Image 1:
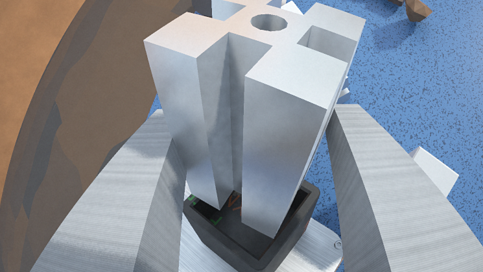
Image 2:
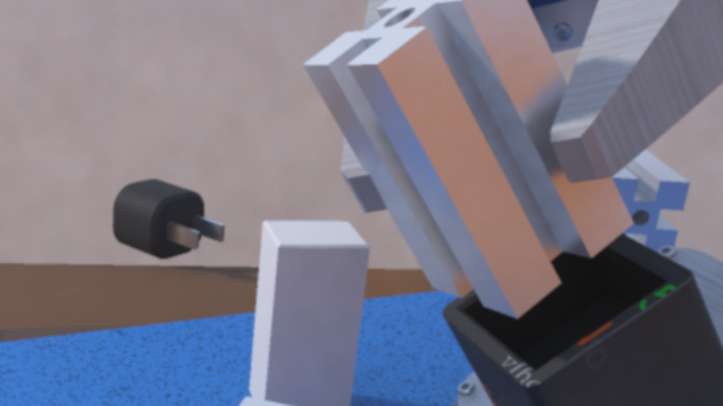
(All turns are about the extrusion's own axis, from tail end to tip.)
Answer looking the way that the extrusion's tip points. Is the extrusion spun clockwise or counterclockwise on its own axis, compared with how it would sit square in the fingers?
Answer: Clockwise

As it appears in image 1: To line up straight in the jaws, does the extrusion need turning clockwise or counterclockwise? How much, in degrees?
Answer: Counterclockwise, 29°
